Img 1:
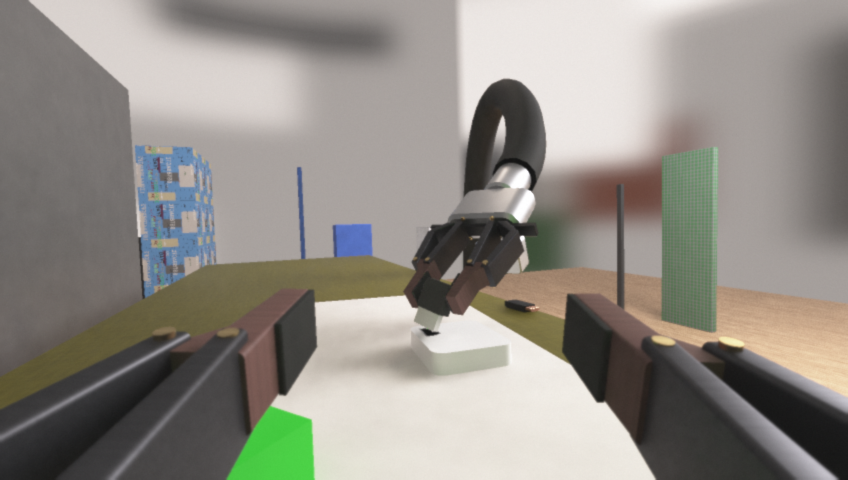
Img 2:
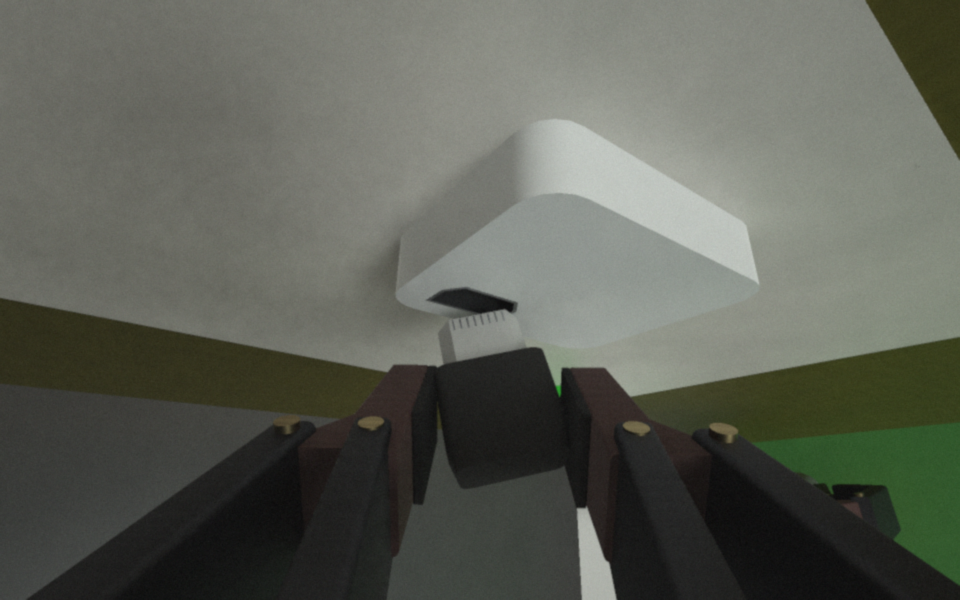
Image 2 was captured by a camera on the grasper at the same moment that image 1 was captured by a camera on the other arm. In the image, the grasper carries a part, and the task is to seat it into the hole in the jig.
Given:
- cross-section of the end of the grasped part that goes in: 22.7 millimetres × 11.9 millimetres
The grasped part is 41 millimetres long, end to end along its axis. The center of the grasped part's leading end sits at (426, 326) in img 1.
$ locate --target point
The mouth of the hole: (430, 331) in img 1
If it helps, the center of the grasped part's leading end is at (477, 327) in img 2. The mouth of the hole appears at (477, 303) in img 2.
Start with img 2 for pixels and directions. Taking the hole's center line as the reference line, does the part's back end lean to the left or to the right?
Right

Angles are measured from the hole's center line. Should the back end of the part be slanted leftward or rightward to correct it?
It should be slanted leftward.

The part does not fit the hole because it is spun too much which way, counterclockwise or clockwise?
counterclockwise
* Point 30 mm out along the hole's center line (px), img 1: (429, 298)

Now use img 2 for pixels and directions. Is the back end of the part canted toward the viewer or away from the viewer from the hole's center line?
Toward

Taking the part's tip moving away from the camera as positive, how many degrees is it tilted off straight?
18°
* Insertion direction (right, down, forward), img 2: [0.02, -0.92, 0.39]
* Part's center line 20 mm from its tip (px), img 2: (493, 387)
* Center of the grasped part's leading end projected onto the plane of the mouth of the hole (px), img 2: (478, 309)
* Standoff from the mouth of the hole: 0.54 cm
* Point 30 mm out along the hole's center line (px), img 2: (475, 412)
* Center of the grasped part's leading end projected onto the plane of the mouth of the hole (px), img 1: (426, 333)

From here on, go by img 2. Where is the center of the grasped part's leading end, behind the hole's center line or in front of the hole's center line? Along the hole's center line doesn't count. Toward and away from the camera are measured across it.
Behind

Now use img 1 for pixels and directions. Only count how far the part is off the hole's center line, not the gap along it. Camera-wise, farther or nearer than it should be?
Nearer

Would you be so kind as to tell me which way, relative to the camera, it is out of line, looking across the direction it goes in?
Toward the camera
